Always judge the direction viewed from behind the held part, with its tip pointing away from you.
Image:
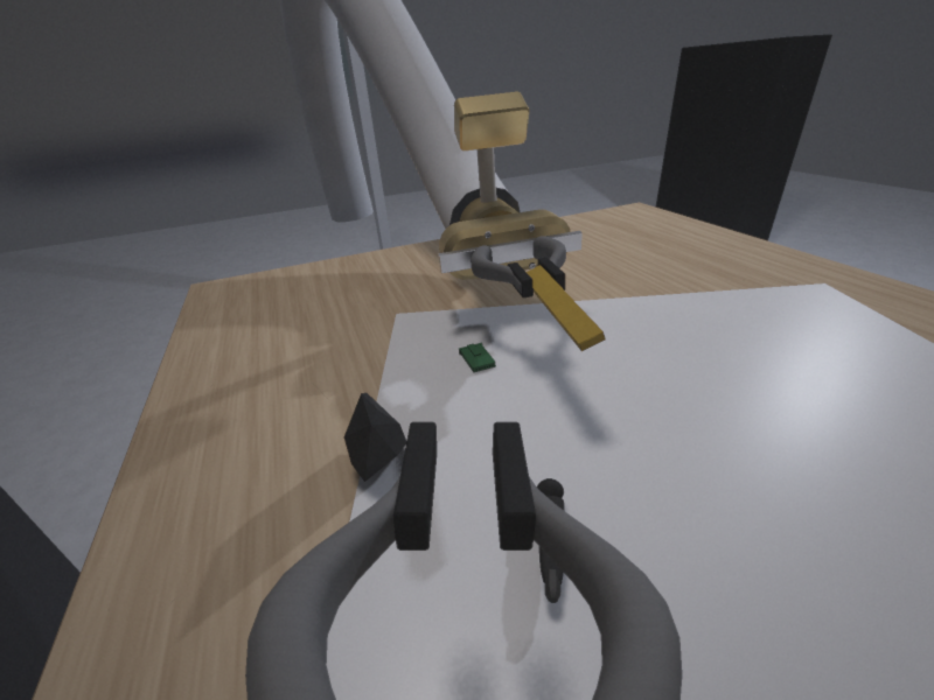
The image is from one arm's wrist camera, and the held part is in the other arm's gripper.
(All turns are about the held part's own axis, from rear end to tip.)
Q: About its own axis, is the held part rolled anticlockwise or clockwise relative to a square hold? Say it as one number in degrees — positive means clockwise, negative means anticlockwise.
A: 18.9
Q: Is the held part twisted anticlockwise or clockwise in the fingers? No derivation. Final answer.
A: Clockwise
